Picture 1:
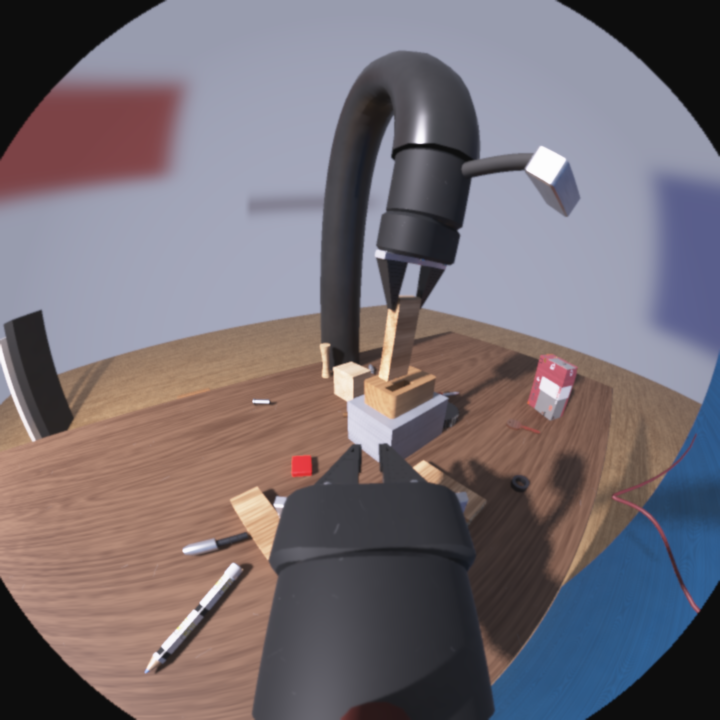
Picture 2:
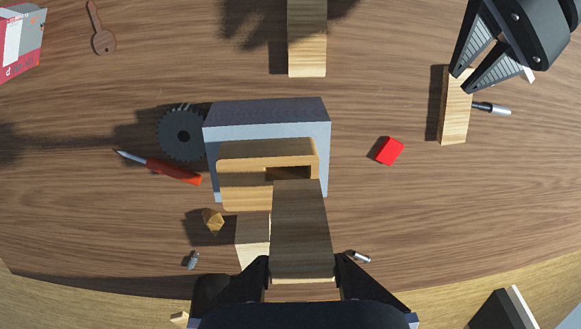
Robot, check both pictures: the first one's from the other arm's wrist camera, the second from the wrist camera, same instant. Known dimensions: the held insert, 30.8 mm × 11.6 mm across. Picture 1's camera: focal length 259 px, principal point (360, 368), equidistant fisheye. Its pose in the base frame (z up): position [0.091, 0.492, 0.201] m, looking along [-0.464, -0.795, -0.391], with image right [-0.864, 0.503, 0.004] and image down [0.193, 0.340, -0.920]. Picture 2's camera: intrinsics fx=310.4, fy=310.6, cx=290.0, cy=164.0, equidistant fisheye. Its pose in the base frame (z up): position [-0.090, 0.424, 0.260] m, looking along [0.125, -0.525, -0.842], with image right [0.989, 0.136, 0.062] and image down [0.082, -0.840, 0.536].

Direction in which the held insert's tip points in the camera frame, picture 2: [-0.02, -0.45, 0.89]

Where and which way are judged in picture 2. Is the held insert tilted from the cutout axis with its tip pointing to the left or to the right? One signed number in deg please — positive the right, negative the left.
+2

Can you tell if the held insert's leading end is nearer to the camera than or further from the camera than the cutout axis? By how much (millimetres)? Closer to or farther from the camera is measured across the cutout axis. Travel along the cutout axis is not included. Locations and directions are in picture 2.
Further, 4 mm

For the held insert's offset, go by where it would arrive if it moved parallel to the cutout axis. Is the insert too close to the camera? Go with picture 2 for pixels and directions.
No.
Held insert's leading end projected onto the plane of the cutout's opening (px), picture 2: (295, 177)

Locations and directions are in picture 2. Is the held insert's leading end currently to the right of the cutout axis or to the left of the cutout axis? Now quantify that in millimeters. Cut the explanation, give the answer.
Right, 5 mm

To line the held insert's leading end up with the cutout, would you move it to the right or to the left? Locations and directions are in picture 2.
Left
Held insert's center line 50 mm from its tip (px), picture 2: (299, 232)
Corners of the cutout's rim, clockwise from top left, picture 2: (264, 168), (309, 166), (309, 180), (266, 182)
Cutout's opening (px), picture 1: (398, 384)
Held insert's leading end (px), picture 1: (393, 376)
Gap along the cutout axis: 10 mm
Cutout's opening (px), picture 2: (287, 174)
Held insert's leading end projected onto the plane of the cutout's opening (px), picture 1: (392, 385)
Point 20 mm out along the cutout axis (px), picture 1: (400, 367)
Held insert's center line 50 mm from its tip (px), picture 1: (401, 330)
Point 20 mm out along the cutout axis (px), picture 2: (289, 191)
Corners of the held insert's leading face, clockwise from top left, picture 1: (380, 377), (399, 371), (405, 375), (386, 381)
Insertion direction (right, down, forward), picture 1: [0.00, 0.92, 0.39]
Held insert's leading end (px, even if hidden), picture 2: (296, 186)

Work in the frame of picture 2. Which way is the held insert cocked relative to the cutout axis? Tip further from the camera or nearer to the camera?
Further

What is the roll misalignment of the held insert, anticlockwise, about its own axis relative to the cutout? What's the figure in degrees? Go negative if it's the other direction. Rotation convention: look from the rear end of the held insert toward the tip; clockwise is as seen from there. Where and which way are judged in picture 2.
+1

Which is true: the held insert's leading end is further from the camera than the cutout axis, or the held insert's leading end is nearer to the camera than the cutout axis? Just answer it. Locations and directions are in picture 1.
Nearer

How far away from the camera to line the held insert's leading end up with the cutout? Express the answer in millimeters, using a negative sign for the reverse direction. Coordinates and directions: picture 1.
+2
